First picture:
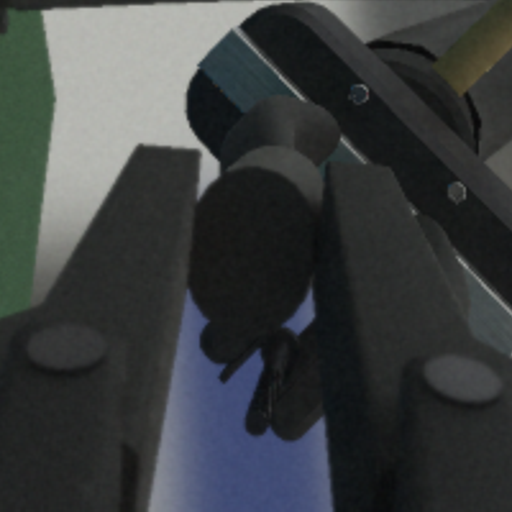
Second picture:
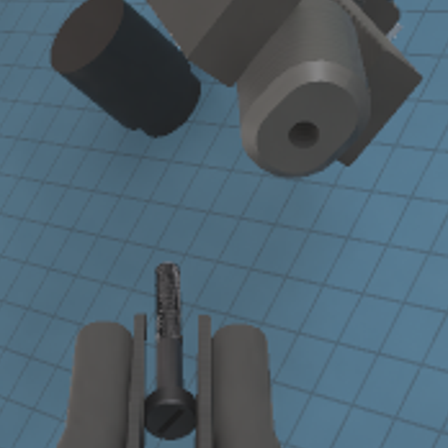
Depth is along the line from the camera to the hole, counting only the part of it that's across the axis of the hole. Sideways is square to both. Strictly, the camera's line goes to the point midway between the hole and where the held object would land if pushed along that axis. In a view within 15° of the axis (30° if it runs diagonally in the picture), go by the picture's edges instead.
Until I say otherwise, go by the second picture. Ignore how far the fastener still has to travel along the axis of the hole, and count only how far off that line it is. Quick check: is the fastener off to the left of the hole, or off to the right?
It's off to the left.

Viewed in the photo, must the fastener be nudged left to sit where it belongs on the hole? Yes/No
No

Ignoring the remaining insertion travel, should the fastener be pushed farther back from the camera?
No.
